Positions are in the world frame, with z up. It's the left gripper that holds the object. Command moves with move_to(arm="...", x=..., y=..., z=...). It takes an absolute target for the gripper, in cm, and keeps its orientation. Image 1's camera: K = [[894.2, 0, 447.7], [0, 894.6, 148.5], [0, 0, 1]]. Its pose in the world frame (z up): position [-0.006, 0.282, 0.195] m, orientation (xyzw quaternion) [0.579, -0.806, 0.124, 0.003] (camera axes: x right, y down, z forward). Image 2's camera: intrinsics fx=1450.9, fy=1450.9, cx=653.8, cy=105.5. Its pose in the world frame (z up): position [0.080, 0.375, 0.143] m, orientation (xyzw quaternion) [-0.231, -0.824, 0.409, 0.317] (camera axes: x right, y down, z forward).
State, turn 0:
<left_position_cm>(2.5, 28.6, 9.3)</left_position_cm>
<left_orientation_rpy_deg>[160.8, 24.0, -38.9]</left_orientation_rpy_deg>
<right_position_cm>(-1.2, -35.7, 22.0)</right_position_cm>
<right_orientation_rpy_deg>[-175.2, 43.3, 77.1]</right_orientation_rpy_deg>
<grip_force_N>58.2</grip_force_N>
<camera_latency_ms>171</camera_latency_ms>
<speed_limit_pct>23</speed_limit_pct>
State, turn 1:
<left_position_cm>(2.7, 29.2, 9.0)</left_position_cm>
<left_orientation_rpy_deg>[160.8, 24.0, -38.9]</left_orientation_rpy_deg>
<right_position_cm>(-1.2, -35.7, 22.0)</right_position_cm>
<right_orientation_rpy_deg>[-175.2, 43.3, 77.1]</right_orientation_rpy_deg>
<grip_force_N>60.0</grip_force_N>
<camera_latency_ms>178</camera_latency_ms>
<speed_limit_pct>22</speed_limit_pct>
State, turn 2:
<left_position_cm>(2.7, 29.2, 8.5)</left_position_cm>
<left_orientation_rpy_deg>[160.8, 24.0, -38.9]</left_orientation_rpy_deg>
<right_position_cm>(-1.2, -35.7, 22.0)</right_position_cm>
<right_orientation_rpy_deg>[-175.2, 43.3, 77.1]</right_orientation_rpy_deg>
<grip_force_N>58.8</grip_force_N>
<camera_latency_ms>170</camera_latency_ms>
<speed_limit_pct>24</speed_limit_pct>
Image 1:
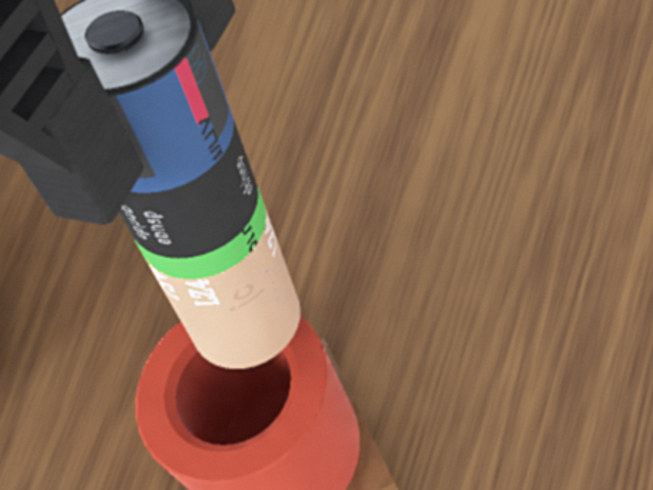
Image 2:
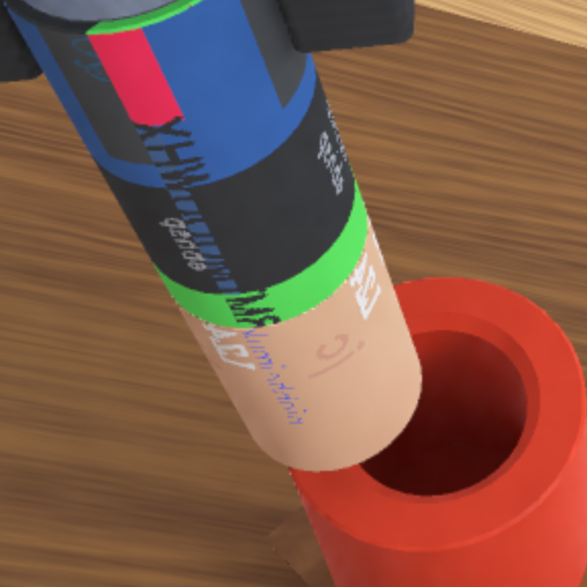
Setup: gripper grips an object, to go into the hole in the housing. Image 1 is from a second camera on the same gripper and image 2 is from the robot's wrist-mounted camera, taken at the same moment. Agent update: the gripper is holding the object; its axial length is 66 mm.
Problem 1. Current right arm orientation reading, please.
[-175.2, 43.3, 77.1]

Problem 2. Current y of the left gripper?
29.2

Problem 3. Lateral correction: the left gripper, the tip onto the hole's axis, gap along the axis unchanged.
move_to(arm="left", x=2.0, y=29.8, z=8.8)

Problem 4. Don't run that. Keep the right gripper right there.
move_to(arm="right", x=-1.2, y=-35.7, z=22.0)
